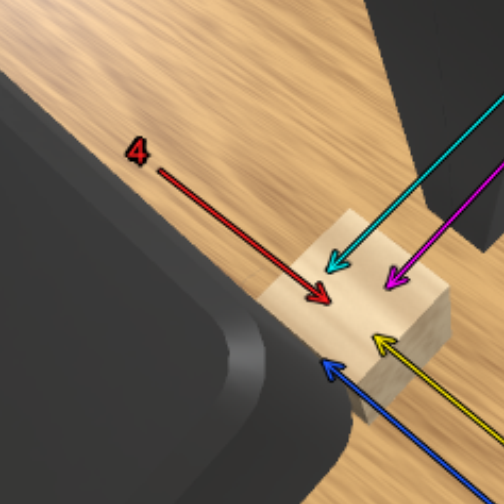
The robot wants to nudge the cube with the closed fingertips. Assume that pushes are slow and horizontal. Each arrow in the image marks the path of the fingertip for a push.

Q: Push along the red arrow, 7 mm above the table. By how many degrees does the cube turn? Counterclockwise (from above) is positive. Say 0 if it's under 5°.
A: 0
